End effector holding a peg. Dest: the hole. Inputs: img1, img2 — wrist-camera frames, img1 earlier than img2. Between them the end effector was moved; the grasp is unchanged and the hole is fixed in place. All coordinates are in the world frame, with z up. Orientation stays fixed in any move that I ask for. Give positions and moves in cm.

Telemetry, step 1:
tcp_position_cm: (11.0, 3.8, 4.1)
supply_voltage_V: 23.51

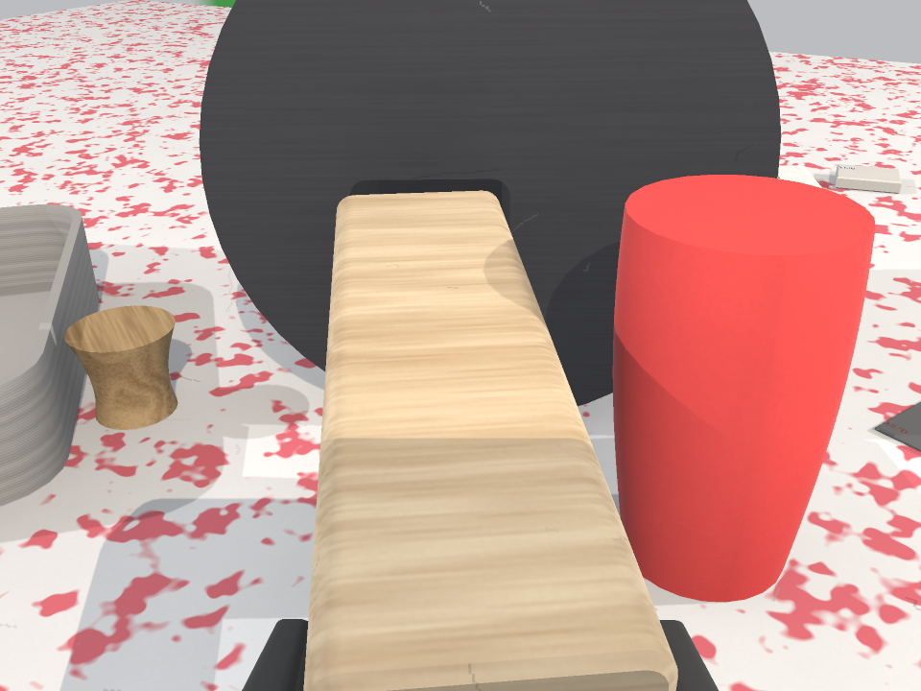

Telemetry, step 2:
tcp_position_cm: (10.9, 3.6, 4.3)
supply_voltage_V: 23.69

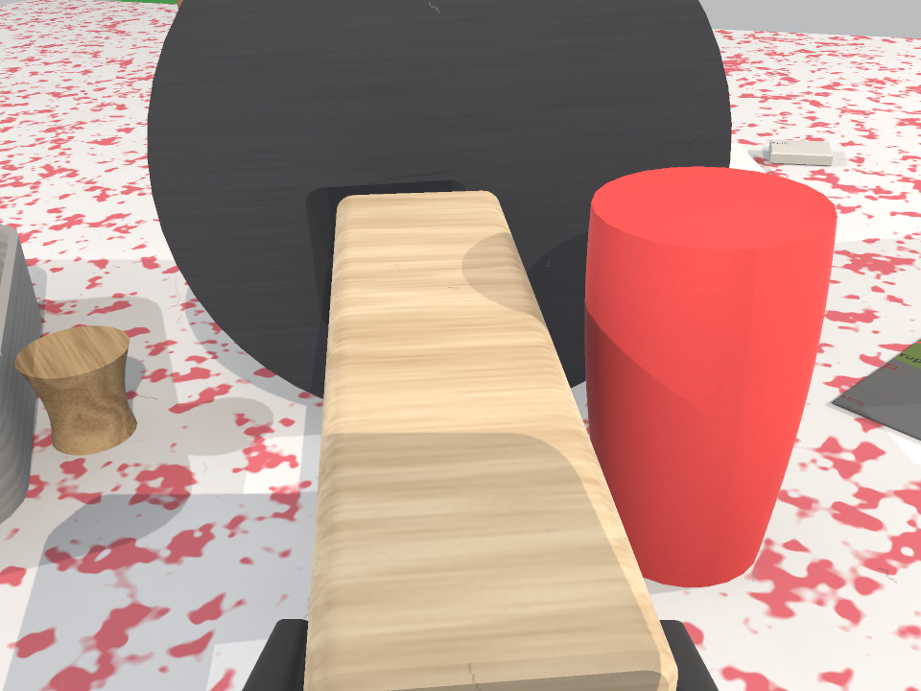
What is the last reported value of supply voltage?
23.69 V
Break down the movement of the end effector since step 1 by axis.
(-0.1, -0.2, 0.2)
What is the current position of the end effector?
(10.9, 3.6, 4.3)
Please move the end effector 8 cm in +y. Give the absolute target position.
(10.9, 11.6, 4.3)
